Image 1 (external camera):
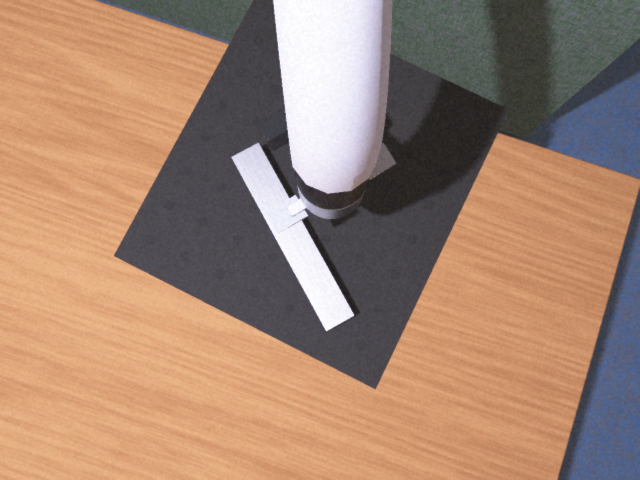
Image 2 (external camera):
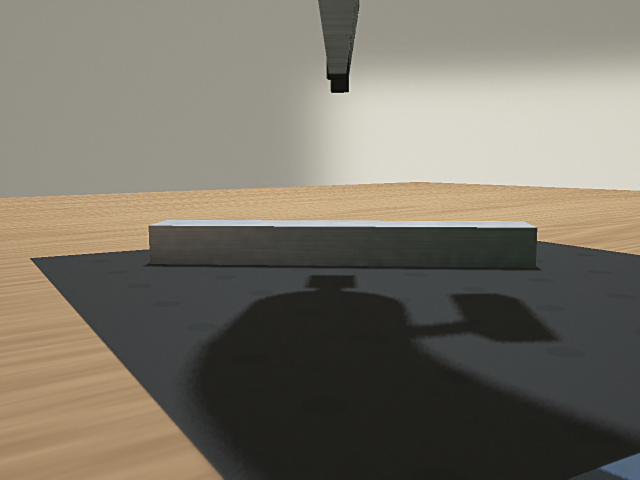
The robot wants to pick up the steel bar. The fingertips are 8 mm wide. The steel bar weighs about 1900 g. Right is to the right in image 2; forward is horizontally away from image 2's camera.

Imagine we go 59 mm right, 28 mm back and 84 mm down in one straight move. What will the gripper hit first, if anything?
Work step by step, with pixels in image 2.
Path of the gripper's tip: [338, 86] to [450, 241]
Height above the table: 108 mm to 24 mm
Nothing is in the way.
Answer: Nothing
